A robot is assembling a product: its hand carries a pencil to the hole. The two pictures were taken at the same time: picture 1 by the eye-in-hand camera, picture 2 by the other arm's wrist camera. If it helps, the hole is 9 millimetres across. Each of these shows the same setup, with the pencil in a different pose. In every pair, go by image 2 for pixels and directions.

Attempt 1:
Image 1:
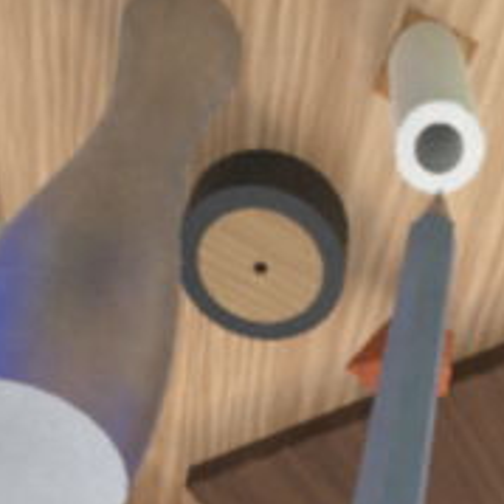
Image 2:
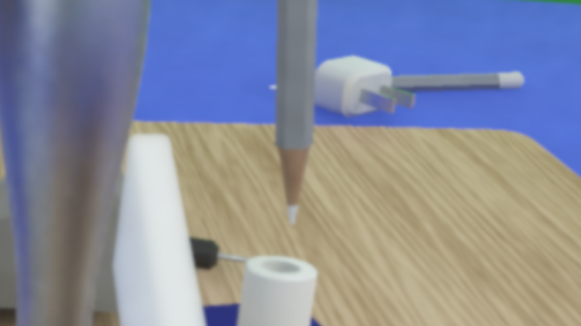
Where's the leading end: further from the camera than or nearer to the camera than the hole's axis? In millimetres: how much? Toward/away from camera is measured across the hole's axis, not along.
Nearer, 2.6 mm

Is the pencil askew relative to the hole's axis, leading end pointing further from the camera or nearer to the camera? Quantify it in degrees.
Further, 4°

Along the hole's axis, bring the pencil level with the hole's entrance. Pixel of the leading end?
(285, 271)

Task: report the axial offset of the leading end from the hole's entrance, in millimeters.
11.2 mm

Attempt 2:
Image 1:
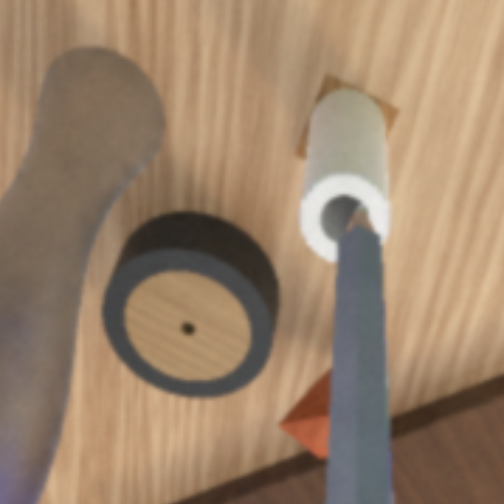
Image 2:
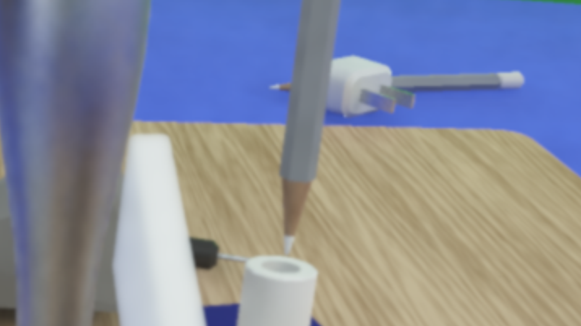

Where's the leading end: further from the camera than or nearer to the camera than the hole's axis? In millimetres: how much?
Further, 4.2 mm

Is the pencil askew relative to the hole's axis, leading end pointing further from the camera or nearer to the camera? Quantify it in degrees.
0°

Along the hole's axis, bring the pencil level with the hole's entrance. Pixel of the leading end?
(285, 261)

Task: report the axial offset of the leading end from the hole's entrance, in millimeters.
1.9 mm
